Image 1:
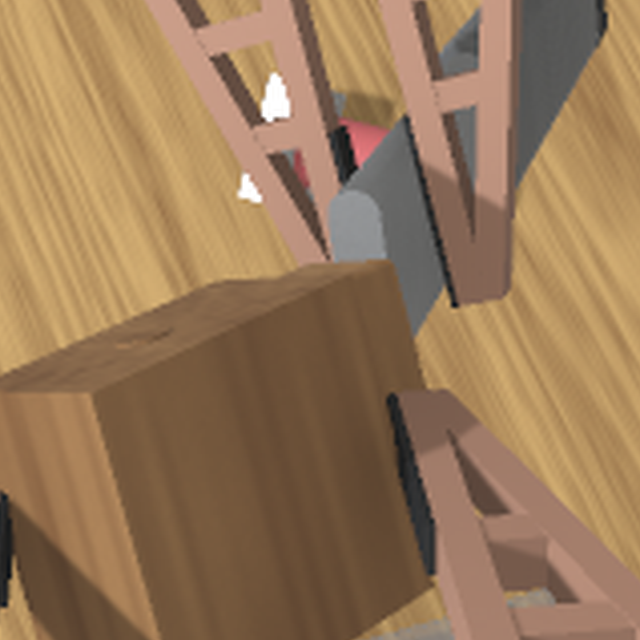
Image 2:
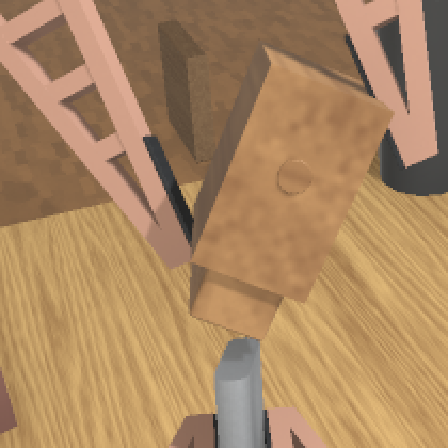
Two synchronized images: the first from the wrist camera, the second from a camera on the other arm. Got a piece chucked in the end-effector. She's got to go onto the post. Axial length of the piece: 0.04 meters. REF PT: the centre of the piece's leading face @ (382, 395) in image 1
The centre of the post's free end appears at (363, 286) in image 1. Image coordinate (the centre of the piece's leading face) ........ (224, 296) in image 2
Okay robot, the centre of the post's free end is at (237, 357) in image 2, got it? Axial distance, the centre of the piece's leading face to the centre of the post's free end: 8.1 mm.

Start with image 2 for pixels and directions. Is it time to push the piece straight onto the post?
No. Tilt the piece's tail end 25° left and 6° away from the camera, pivoting on its leading end. Turn it 10° clockwise, as seen from its tail end. Shift the piece 1.6 mm right and 8.8 mm toward the camera. Then slide it straight on.
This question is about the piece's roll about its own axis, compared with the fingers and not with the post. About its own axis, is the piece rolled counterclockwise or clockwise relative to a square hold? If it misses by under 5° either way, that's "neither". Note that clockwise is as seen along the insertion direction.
Counterclockwise
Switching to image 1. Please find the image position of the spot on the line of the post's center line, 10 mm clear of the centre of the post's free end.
(337, 324)
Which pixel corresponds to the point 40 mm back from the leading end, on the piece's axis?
(75, 560)
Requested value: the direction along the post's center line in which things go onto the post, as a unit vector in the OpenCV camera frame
[0.39, -0.33, 0.86]
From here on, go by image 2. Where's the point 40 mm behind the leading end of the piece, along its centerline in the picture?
(320, 74)
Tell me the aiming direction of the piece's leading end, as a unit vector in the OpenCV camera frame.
[-0.36, 0.86, 0.36]
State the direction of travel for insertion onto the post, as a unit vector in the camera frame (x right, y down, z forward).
[0.07, 0.96, 0.27]
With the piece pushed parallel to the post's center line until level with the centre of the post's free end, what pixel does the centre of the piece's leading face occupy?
(227, 341)
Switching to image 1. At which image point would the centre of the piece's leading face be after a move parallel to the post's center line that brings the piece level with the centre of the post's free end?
(402, 362)
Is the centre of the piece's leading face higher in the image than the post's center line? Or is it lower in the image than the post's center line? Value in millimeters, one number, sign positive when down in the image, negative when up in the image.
7.7
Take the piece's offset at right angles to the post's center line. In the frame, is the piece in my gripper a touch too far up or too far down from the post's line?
down
